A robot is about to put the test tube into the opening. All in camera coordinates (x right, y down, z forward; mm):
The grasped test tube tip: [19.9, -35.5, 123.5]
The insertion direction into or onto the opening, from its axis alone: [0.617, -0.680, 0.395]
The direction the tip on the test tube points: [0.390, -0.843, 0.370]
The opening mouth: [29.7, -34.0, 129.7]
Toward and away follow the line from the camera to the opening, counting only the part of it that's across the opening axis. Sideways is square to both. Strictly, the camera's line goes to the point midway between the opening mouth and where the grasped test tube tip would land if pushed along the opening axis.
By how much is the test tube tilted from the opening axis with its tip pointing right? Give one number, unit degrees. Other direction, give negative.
-16

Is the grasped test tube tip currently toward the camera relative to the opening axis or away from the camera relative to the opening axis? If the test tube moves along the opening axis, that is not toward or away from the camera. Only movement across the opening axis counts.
toward

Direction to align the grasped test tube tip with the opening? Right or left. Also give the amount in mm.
right, 8.4 mm
